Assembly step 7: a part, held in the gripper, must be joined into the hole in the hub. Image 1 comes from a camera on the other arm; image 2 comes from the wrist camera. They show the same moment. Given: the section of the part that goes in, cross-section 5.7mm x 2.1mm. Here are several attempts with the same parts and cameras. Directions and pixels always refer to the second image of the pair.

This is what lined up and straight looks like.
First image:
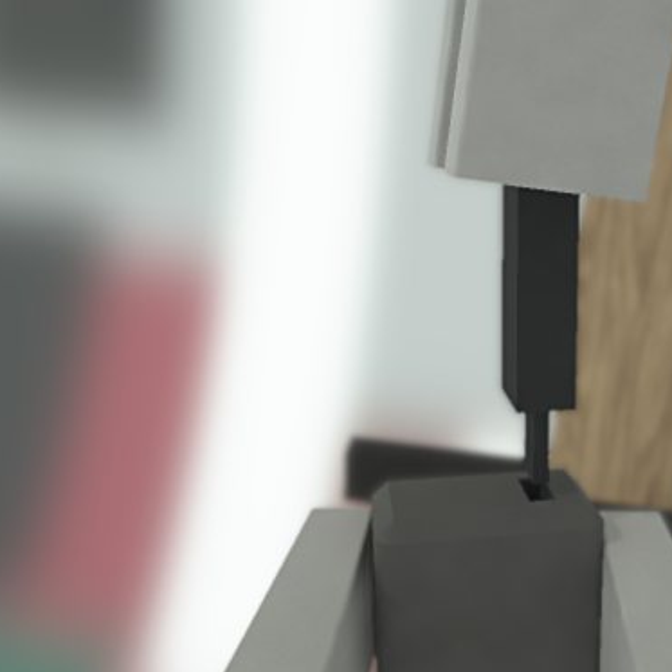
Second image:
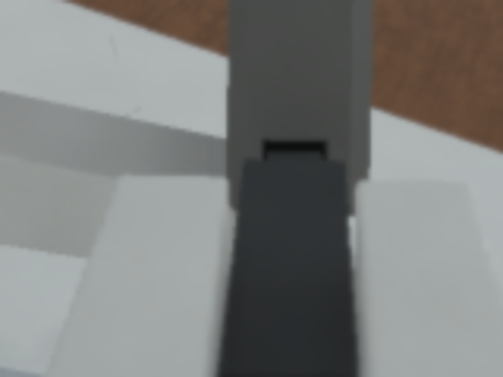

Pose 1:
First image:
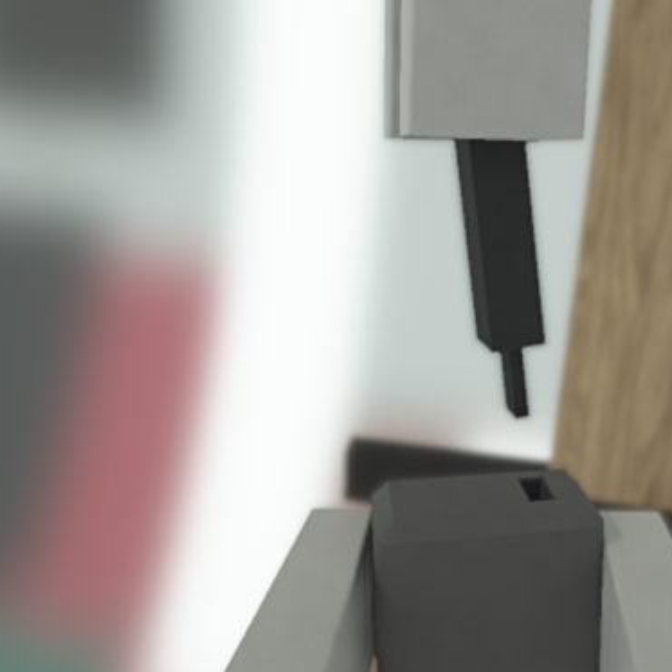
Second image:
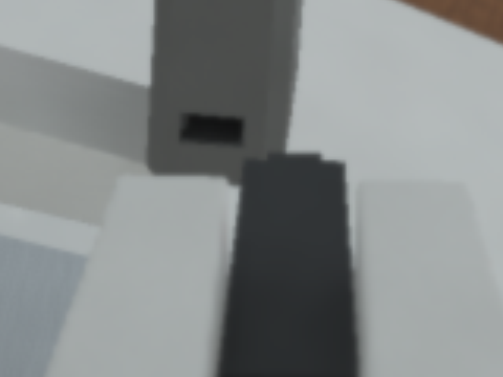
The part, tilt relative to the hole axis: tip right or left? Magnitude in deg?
1 degree left

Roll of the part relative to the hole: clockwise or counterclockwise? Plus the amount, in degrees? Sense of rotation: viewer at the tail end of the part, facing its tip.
3 degrees counterclockwise

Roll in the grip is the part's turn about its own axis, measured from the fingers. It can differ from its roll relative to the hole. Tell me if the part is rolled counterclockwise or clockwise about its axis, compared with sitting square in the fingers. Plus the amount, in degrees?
0 degrees
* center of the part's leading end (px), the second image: [294, 161]
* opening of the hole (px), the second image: [212, 130]
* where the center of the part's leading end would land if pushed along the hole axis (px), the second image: [298, 133]
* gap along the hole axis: 7.1 mm
